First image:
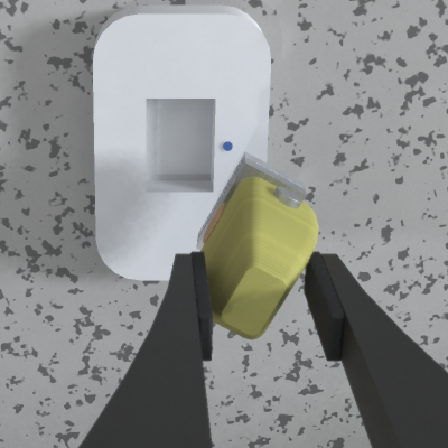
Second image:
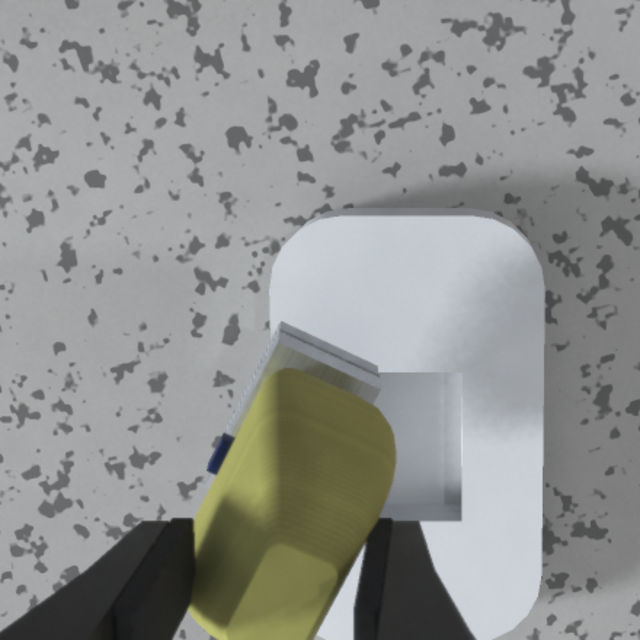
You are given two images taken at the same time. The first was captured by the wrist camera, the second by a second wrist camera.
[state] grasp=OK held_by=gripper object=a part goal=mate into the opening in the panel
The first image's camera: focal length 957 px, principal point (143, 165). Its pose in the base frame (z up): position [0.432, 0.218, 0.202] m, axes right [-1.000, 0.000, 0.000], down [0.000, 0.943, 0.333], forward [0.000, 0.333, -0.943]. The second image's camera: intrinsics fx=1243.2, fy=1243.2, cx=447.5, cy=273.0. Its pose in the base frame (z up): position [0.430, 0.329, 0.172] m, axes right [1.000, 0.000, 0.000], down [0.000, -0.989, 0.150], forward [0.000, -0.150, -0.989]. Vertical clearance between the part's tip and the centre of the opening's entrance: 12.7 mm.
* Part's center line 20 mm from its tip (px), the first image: (251, 239)
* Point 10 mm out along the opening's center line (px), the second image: (406, 469)
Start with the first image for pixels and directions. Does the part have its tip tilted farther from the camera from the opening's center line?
Yes
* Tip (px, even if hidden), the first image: (250, 206)
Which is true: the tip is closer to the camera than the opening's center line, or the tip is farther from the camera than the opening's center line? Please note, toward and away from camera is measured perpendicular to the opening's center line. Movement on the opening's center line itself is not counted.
Farther
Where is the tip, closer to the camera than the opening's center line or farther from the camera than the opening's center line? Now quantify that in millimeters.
11 mm farther
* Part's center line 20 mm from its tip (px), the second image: (290, 471)
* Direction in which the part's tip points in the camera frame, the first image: [0.10, -0.25, 0.96]
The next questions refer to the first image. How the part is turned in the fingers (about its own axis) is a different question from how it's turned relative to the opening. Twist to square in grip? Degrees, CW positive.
-28°
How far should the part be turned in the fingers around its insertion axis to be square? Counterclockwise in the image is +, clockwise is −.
28°
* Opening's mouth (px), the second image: (408, 447)
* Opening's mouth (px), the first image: (180, 146)
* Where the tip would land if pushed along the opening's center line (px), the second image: (306, 384)
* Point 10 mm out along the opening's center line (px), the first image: (182, 161)
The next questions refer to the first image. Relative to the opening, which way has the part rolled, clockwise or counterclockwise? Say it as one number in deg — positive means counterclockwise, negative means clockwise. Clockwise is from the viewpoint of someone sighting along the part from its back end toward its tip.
-27
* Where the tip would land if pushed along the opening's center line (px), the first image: (243, 184)
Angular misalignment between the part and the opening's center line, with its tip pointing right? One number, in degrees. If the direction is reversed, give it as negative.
4
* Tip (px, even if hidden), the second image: (294, 408)
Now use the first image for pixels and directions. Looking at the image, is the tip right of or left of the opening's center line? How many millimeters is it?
12 mm right
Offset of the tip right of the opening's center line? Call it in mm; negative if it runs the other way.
12
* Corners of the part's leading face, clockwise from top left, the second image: (281, 323), (373, 365), (306, 491), (216, 452)
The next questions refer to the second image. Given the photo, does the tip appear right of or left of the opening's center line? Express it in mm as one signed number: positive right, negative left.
-16
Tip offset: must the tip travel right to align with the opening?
Yes
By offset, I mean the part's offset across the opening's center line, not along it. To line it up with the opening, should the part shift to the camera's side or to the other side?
the other side
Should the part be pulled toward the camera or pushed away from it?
pushed
